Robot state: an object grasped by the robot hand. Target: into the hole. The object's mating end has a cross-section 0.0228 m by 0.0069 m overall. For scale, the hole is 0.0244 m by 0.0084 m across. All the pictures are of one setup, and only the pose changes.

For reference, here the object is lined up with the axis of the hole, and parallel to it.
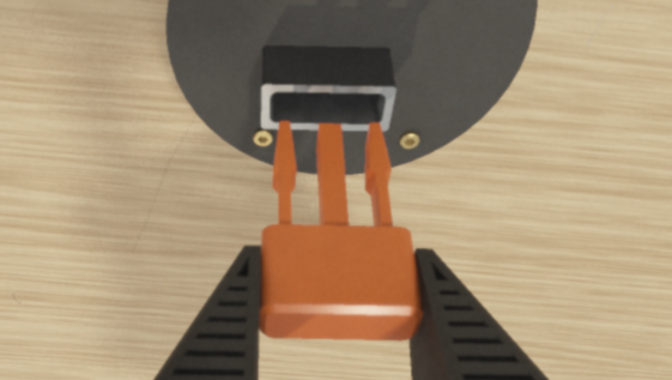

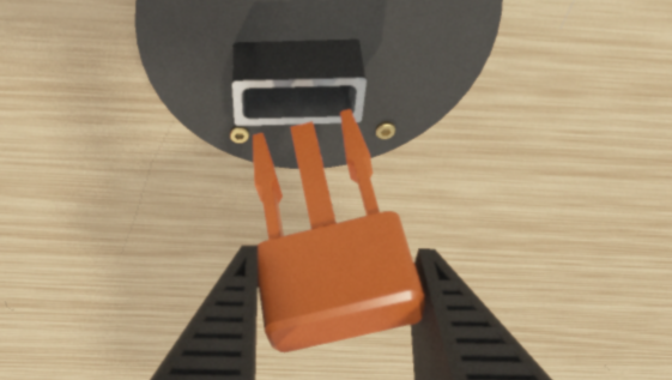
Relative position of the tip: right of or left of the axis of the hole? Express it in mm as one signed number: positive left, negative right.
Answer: -0.7
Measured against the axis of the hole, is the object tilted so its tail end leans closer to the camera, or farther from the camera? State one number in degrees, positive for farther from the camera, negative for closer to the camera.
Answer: 1
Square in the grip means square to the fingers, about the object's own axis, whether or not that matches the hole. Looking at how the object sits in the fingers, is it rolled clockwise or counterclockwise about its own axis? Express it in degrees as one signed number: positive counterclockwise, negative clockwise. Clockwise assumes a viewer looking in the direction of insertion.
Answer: 15
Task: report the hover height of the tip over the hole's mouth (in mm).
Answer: 10.1 mm

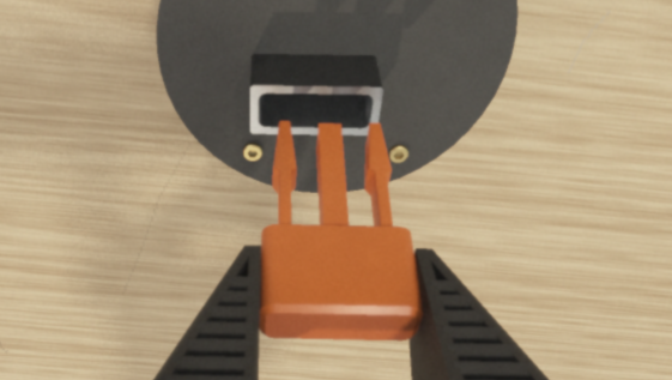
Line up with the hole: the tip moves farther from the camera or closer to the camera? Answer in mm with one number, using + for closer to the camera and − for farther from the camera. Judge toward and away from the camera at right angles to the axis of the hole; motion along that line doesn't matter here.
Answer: 0.3
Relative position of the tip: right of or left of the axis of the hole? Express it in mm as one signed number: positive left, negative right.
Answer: -2.3
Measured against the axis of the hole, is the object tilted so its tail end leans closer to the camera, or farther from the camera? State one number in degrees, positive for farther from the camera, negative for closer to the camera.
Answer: 7
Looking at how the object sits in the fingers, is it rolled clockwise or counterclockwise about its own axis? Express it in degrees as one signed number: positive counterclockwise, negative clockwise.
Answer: 0
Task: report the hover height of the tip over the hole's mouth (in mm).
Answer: 8.8 mm

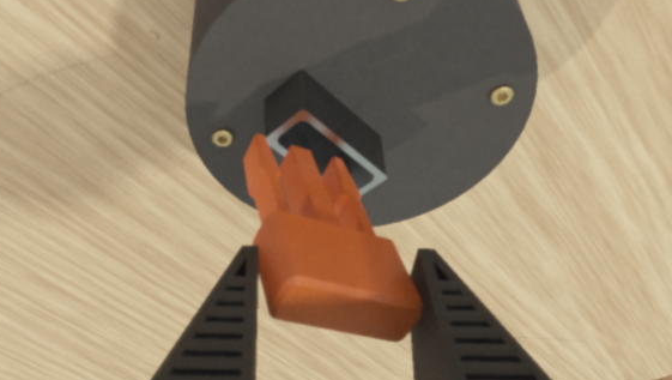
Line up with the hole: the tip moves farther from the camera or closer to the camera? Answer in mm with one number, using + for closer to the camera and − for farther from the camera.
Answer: -3.6
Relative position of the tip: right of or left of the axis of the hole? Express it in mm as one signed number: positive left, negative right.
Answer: 7.3
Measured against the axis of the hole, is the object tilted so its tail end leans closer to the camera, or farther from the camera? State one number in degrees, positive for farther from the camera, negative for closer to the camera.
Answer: -9
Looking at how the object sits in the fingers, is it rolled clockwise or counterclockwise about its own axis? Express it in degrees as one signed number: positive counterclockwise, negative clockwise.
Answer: -23
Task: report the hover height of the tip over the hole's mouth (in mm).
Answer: 3.2 mm

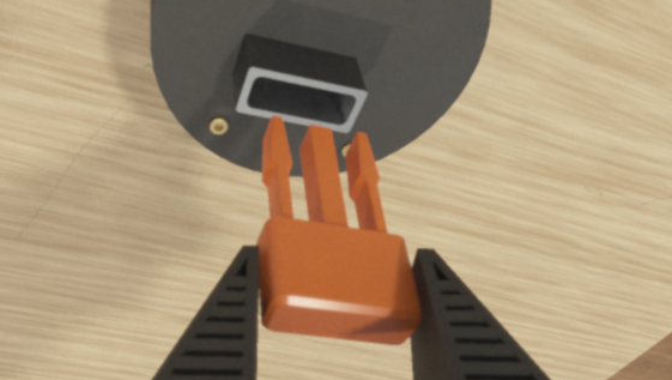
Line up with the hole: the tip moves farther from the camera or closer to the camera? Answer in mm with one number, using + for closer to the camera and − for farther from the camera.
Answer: -2.9
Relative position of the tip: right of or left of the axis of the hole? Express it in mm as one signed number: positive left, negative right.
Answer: -1.1
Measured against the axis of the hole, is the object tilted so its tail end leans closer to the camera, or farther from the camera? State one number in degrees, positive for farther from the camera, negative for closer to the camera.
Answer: 2
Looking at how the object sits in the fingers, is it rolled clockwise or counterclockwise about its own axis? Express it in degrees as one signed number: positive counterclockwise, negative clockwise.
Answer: -16
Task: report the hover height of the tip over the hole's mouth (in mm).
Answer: 16.5 mm

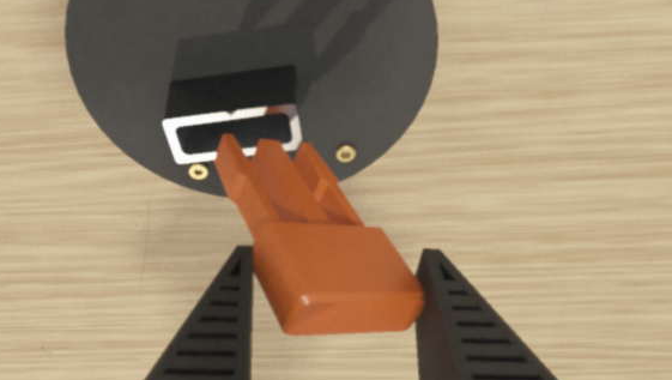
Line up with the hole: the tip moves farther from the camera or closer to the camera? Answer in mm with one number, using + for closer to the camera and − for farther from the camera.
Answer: 0.7
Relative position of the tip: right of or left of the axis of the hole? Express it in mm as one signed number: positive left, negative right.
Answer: -6.3
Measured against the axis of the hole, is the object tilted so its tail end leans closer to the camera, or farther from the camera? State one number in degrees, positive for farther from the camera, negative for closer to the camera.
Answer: -5
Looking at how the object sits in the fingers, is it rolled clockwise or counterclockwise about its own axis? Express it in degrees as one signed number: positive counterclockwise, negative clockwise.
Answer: -20
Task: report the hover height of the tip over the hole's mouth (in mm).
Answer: 4.2 mm

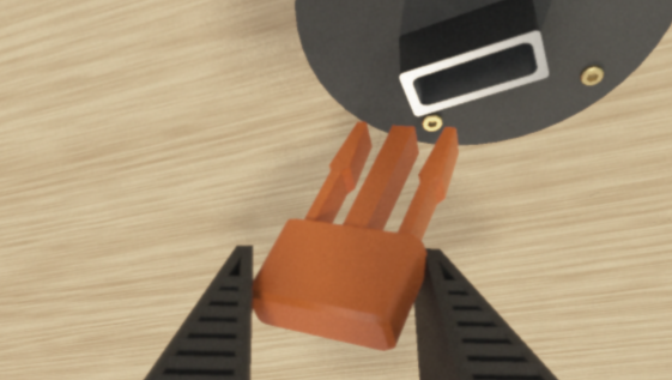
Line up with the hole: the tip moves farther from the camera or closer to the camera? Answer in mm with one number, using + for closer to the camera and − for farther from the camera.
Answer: 1.0
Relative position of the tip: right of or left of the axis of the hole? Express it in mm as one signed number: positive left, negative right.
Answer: 14.1
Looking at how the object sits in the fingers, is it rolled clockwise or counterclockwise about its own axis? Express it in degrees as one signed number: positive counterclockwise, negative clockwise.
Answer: 19
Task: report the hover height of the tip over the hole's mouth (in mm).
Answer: 14.6 mm

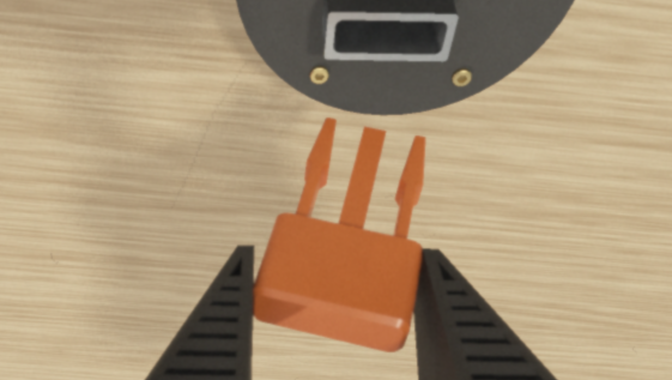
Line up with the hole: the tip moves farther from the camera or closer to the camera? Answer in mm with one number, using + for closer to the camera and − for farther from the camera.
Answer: 4.9
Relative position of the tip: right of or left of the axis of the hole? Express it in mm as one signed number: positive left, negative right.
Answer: 6.2
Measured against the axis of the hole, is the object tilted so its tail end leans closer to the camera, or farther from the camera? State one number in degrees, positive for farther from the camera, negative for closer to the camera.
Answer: -4
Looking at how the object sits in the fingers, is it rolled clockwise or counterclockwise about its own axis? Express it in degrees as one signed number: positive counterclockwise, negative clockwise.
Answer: -1
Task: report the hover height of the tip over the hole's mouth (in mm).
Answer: 26.1 mm
